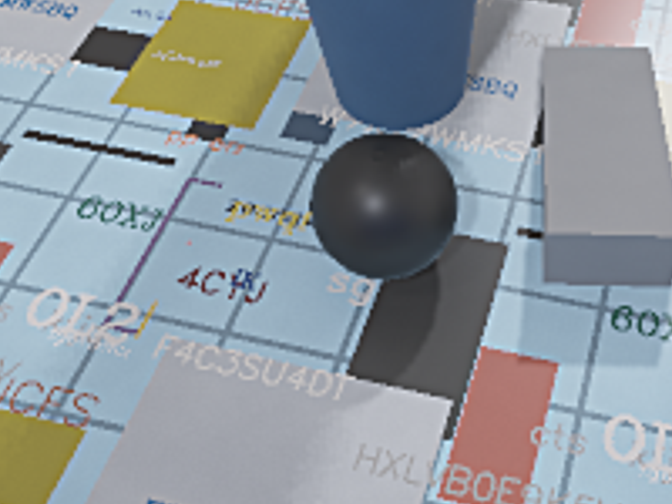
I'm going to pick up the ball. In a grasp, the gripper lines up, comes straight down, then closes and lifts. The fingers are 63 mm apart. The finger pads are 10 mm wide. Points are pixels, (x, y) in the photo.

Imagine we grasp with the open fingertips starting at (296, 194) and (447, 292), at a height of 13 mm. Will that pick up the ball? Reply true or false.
true
